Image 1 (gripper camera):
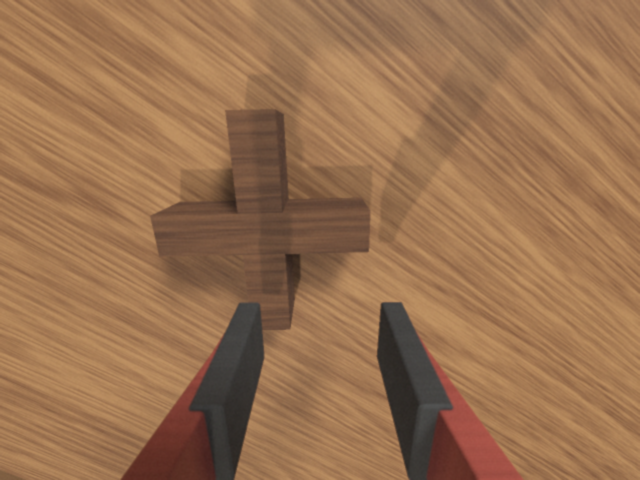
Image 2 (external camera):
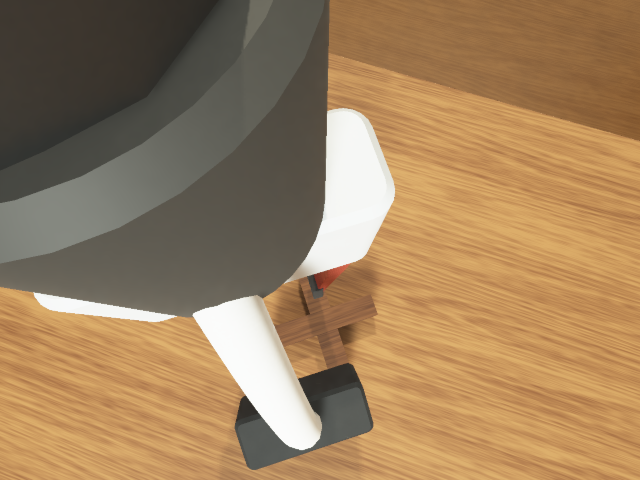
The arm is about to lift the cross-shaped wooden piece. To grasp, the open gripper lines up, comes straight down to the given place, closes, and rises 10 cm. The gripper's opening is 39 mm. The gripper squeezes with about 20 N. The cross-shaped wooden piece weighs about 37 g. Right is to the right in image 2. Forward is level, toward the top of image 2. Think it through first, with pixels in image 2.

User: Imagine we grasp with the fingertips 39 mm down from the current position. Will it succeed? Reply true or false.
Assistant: Open fingertips: (264, 305) and (310, 290)
Their height above the table: 8 mm
Way in: a finger hits the cross-shaped wooden piece at (314, 300).
Answer: false
